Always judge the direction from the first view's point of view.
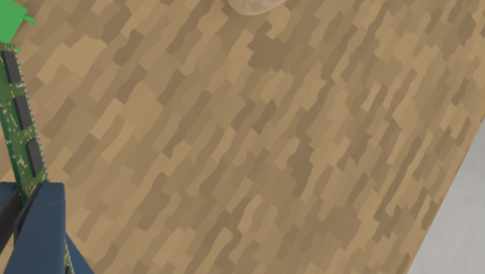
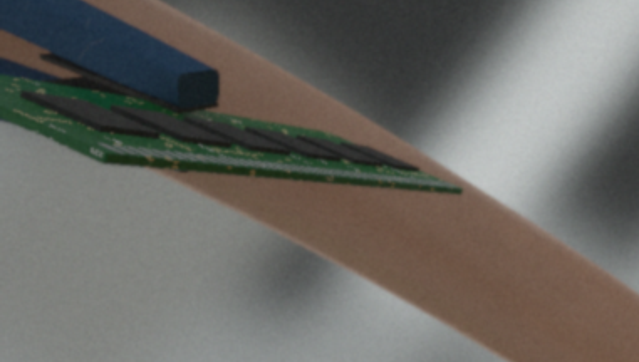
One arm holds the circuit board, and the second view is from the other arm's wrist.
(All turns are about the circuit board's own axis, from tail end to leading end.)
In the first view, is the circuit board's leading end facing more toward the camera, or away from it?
Away

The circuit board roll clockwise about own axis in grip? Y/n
No

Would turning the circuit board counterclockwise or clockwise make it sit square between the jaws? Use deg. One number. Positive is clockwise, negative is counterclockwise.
16
